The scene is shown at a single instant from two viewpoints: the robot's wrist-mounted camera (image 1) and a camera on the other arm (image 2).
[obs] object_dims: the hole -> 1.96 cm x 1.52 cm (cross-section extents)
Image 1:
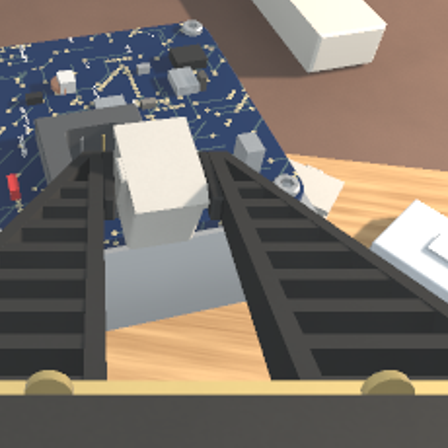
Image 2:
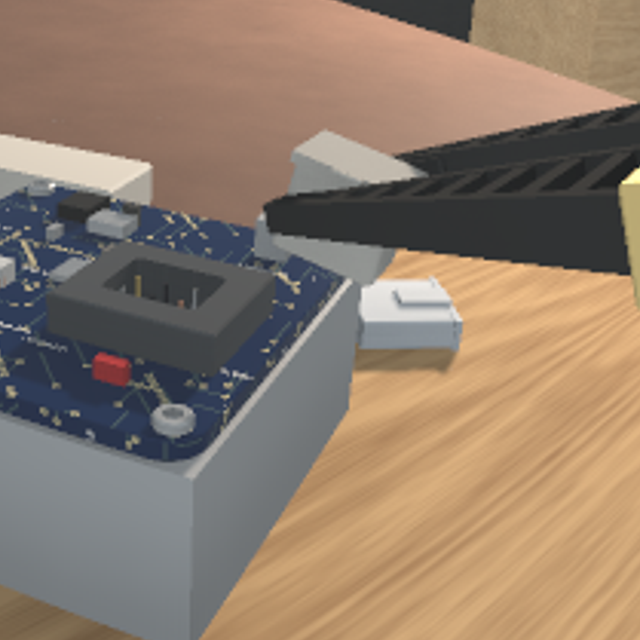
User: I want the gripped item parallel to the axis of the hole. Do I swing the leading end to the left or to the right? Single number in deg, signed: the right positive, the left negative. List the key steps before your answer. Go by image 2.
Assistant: Leading end at (333, 252)
10 mm back along its center line: (350, 202)
If it were straight, that would be at (338, 199)
The difference has a component of 11.2 px to the right
At about 5.82 px/mm, that's 11.2 / 5.82 = 1.9 mm
Its upper end leans asin(1.9 / 10) = 11° that way, so its leading end points to the left
=> 11
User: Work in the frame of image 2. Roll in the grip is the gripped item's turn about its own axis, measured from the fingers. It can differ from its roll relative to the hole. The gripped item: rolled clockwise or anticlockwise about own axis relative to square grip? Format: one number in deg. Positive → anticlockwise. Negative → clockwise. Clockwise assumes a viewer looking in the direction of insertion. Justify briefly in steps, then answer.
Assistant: Across its leading end, its midline runs from (285, 231) to (382, 274)
Square in the fingers, that would run from (290, 228) to (378, 277)
So it's rolled about 11° anticlockwise
=> 11
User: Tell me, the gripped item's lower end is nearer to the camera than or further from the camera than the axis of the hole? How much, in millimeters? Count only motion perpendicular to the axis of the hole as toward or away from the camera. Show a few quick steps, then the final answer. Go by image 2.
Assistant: Image 2: leading end at (333, 252), hole at (164, 282)
Image 1: leading end at (150, 206), hole at (99, 150)
Let g be the gap along the axis, d the offset away from image 2's camera, and s the offset to the right in image 2
s ≈ 30.0 mm
In image 2 it looks 6.1 mm out along the axis: 0.9 g + 0.43 d - 0.04 s = 6.1
In image 1 it looks 11.2 mm across the axis (right is positive): 0.82 d + 0.57 s = 11.2
Solving: g = 11.5 mm, d = -7.2 mm
=> Nearer, 7.2 mm
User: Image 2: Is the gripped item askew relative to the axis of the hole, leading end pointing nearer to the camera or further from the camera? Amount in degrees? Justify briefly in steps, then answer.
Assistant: If it were straight, the gripped item would be seen about 67° from end-on
It's seen about 64° from end-on
Its upper end leans 67 - 64 = 3° nearer to the camera, so its leading end points further from the camera
=> Further, 3 degrees
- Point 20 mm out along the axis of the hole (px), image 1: (99, 91)
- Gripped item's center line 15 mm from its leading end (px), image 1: (159, 170)
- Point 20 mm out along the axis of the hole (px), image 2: (167, 180)
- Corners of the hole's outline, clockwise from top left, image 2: (98, 286), (137, 257), (229, 278), (195, 310)
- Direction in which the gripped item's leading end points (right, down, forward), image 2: [-0.28, 0.88, 0.39]
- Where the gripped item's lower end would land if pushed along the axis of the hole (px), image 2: (328, 310)
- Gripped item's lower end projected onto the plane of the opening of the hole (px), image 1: (147, 238)
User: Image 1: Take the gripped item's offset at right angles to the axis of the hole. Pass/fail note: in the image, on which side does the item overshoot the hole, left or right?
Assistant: Right
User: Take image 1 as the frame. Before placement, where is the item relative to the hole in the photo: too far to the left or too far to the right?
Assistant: It's too far to the right.
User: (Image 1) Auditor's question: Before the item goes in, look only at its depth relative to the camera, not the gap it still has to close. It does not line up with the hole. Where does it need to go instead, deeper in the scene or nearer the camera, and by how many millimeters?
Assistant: Deeper in the scene, 28.1 mm
